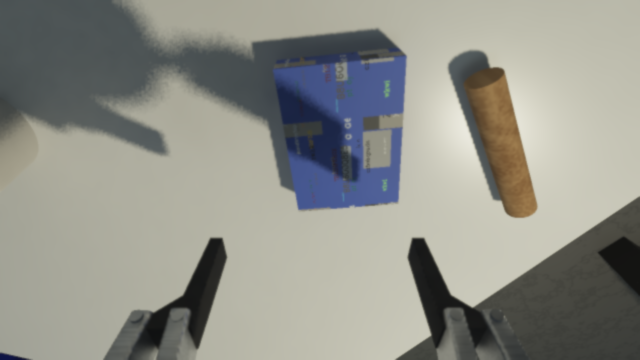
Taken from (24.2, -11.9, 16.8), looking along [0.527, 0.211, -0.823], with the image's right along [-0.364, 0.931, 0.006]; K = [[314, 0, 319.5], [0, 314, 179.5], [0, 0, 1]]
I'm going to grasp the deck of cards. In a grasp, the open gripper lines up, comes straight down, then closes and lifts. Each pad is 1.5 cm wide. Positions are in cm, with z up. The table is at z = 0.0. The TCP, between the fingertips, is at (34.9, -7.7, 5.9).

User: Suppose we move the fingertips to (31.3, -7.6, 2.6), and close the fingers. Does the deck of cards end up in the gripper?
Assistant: No

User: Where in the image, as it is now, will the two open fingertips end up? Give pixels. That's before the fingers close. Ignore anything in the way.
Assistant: (257, 153) and (432, 154)

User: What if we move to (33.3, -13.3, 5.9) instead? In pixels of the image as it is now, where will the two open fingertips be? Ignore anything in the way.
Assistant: (102, 189) and (315, 189)

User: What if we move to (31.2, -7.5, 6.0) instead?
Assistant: (247, 192) and (457, 193)

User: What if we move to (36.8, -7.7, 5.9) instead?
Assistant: (219, 271) and (392, 271)

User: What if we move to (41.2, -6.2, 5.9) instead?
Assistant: (229, 321) and (378, 321)

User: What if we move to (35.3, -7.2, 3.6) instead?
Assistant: (243, 223) and (404, 223)

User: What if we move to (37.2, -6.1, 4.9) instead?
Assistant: (250, 267) and (410, 267)

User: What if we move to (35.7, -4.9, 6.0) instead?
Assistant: (275, 270) and (448, 270)

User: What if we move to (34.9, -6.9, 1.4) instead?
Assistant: (256, 196) and (404, 197)
